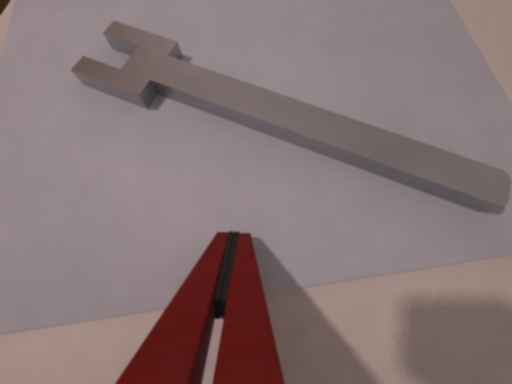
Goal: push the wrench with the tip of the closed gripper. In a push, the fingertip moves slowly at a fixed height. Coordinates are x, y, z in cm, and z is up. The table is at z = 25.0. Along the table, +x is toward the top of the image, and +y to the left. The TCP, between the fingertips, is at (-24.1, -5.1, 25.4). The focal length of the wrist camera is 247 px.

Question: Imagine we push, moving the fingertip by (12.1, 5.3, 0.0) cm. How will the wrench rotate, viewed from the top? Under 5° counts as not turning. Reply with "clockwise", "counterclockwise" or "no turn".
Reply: clockwise

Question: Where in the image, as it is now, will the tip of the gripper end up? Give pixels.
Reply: (151, 38)

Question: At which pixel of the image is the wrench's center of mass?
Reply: (258, 109)

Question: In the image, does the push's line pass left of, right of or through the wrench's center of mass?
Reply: Left of it
